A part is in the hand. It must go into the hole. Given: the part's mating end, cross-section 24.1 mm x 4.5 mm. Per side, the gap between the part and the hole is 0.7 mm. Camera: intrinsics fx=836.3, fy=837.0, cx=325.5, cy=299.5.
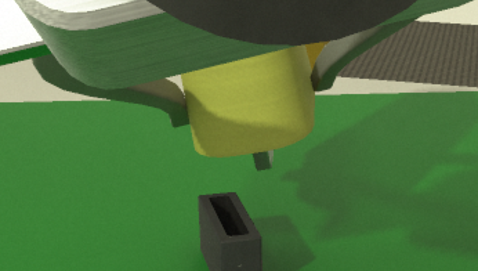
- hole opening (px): (228, 215)
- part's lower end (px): (266, 152)
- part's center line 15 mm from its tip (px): (255, 103)
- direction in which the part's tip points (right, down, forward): [0.16, 0.82, 0.55]
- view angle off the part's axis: 67°
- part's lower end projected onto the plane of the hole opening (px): (266, 175)
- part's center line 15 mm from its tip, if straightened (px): (266, 102)
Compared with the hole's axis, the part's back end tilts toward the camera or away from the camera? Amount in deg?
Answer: toward, 3°
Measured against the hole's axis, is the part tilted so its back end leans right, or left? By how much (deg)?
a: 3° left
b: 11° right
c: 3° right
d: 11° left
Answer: d
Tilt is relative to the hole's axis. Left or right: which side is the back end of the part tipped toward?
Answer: Left
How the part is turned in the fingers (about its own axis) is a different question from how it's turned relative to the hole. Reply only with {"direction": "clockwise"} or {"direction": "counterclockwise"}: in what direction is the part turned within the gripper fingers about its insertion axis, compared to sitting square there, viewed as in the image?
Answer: {"direction": "clockwise"}
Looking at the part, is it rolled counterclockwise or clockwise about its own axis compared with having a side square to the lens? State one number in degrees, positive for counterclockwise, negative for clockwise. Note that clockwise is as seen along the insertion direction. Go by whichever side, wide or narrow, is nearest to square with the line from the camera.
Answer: -9
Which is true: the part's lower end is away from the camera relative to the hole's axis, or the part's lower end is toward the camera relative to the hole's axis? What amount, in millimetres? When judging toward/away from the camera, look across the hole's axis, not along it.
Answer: away, 27.5 mm
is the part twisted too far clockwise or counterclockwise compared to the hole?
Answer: clockwise
